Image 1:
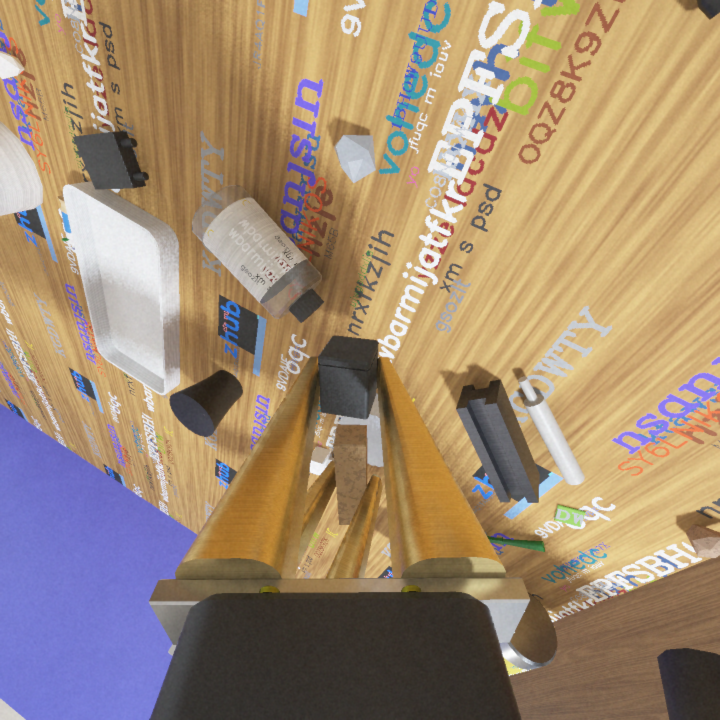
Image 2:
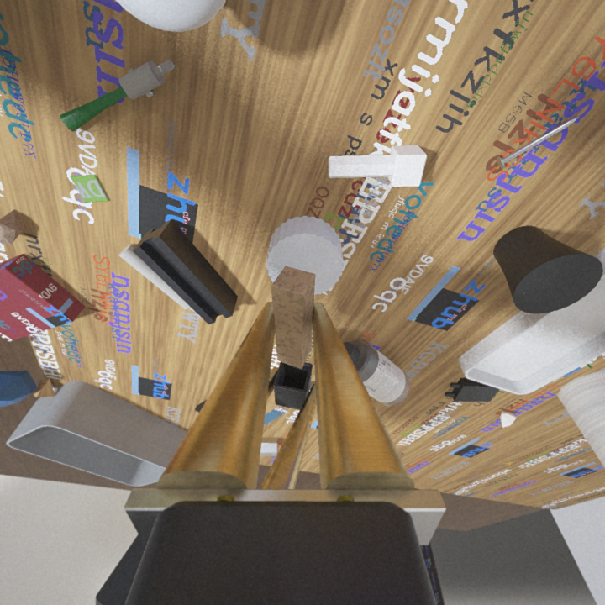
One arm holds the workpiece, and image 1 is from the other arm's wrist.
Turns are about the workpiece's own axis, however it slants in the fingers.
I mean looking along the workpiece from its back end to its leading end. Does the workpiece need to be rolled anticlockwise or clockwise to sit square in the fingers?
Anticlockwise
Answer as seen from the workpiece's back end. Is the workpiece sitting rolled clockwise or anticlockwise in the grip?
Clockwise
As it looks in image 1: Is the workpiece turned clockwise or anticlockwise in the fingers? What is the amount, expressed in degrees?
22° anticlockwise
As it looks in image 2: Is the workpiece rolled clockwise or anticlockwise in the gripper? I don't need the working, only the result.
Clockwise
